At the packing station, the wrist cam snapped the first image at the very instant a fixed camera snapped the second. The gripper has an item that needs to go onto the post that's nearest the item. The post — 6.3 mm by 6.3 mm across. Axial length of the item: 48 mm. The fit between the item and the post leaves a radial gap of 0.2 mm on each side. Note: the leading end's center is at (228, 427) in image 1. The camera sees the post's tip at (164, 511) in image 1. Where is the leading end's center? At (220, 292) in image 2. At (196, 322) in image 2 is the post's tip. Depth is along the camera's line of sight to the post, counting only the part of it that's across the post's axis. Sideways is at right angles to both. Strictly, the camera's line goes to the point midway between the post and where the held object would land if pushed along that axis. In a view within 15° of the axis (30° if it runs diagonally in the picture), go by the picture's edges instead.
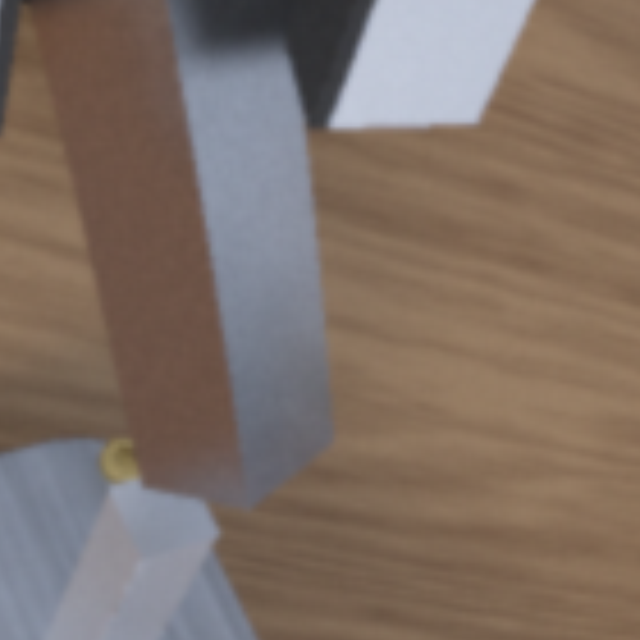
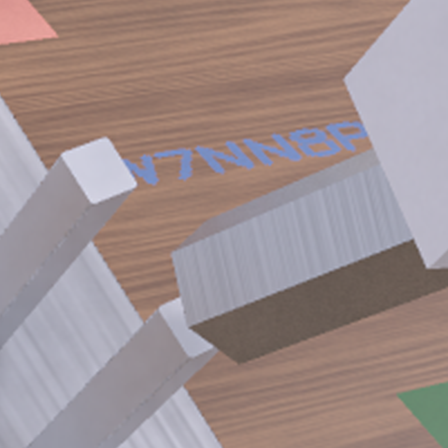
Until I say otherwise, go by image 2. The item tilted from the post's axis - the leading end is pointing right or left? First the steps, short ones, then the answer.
Leading end at (220, 292)
20 mm back along its center line: (378, 229)
If it were straight, that would be at (316, 197)
The difference has a component of 67.8 px right
At about 10.85 px/mm, that's 67.8 / 10.85 = 6.2 mm
Its back end leans asin(6.2 / 20) = 18° that way, so its leading end points left
Final answer: Left
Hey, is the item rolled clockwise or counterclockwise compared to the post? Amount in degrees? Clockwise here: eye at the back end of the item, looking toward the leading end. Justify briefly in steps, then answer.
Across its leading end, its midline runs from (205, 225) to (236, 361)
Matched to the post, that would run from (193, 226) to (247, 358)
So it's rolled about 16° clockwise
Final answer: 16 degrees clockwise
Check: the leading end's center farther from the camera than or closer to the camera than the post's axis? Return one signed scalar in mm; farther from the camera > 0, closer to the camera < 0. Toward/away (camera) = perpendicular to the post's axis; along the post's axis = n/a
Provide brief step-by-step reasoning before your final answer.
Image 2: leading end at (220, 292), post at (196, 322)
Image 1: leading end at (228, 427), post at (164, 511)
Let g be the gap along the axis, d the offset away from image 2's camera, and s the offset to the right in image 2
s ≈ -0.4 mm
In image 2 it looks 3.8 mm out along the axis: 0.6 g + 0.8 d = 3.8
In image 1 it looks 7.0 mm out along the axis: 0.55 g - 0.74 d + 0.39 s = 7.0
Solving: g = 9.7 mm, d = -2.5 mm
Final answer: -2.5
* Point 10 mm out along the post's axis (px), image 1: (200, 437)
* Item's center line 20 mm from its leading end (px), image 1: (193, 213)
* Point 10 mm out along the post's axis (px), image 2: (238, 279)
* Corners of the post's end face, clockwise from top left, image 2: (157, 307), (202, 286), (234, 337), (189, 359)
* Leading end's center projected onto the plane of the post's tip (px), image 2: (180, 333)
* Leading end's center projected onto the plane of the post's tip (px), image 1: (192, 498)
